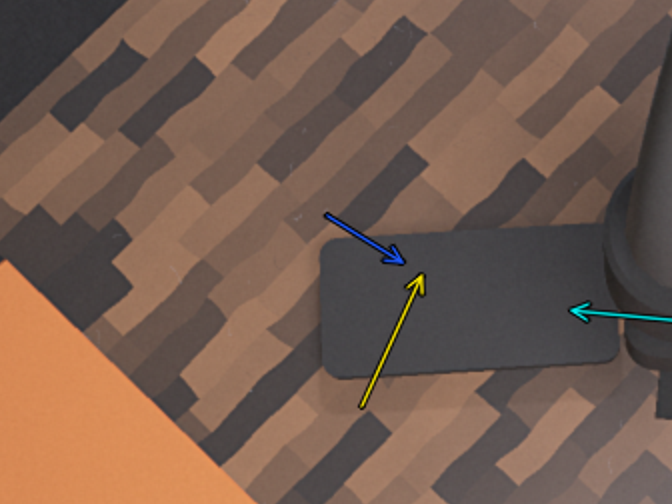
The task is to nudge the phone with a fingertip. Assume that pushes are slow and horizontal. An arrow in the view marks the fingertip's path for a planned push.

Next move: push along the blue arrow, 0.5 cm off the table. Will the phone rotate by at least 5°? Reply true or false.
true
